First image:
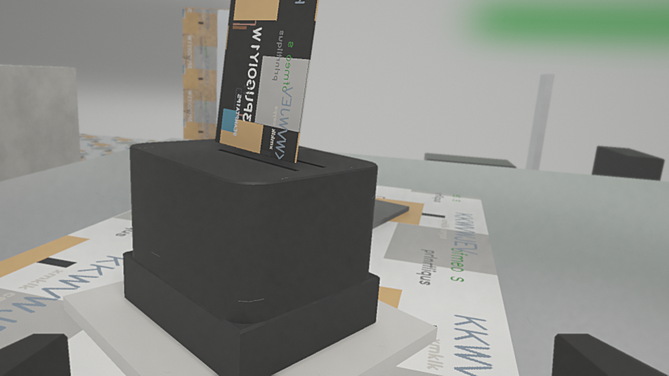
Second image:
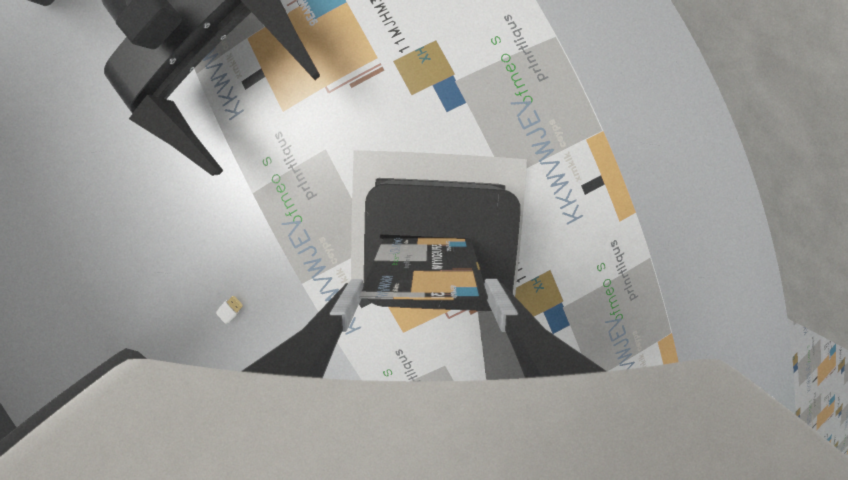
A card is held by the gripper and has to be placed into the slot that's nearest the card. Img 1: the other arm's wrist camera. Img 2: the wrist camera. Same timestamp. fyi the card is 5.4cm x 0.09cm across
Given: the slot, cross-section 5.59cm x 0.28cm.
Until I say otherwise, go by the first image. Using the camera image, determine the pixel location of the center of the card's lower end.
(252, 151)
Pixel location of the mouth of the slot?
(254, 159)
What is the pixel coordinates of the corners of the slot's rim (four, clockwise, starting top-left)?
(216, 149), (221, 149), (300, 170), (295, 171)
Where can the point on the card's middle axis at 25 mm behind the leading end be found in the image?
(259, 94)
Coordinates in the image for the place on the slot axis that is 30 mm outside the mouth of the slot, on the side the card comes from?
(256, 89)
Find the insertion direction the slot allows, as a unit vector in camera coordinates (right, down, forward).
[-0.07, 0.97, 0.23]
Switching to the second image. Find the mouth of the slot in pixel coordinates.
(424, 238)
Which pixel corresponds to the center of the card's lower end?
(426, 239)
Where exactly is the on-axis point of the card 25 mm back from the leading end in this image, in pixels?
(426, 252)
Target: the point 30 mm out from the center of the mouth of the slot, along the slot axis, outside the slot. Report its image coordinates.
(424, 248)
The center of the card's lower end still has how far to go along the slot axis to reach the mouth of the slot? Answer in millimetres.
3.1 mm
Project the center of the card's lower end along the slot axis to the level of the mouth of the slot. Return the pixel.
(426, 238)
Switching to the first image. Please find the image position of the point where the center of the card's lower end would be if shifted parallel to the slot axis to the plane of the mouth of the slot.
(252, 158)
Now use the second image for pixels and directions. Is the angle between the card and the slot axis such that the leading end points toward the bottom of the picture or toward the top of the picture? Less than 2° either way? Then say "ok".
up
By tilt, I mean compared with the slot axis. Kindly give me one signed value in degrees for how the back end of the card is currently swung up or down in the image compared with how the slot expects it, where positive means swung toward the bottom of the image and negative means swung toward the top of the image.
+5.9°
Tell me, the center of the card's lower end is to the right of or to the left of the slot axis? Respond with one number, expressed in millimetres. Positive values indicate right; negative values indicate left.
1.7
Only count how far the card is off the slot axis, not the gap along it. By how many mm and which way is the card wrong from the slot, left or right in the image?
1.7 mm right
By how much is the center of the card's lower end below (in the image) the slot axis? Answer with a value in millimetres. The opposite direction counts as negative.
-0.2
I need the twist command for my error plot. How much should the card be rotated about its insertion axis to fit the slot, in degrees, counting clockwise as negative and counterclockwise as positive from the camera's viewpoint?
-2.7°
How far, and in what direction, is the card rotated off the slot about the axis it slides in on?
2.7 degrees counterclockwise
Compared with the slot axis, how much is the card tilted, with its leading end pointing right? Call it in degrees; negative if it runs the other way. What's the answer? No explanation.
1.3
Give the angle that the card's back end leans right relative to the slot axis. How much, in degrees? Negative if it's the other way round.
-1.3
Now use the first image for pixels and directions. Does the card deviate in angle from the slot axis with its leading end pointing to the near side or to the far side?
near side
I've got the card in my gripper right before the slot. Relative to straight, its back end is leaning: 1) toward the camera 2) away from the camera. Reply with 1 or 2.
2
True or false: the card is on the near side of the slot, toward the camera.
False
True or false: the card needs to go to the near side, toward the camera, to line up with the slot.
True
